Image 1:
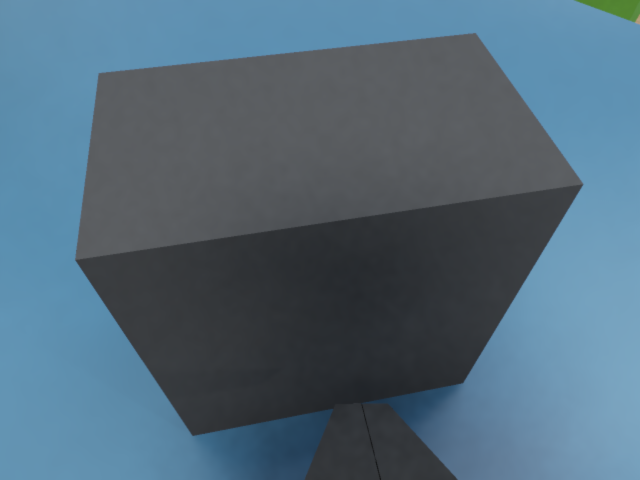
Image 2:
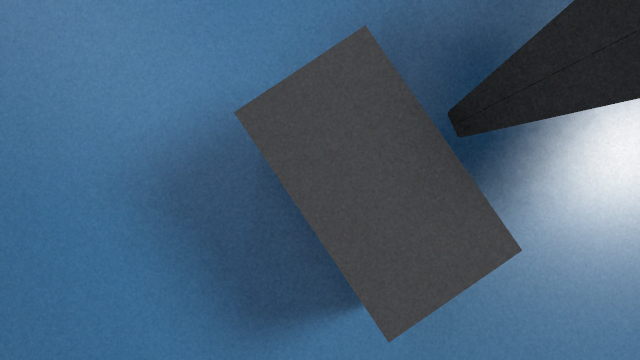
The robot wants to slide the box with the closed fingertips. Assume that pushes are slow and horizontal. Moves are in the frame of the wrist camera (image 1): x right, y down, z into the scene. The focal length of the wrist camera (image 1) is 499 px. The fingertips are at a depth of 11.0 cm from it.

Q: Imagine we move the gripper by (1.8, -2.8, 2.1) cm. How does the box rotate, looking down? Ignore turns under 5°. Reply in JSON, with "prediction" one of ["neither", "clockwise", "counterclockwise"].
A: {"prediction": "counterclockwise"}

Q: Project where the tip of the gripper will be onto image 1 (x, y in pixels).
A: (423, 281)

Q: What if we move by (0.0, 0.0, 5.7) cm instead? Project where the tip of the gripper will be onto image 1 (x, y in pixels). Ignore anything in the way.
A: (347, 355)

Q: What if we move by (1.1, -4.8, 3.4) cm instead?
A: (390, 207)
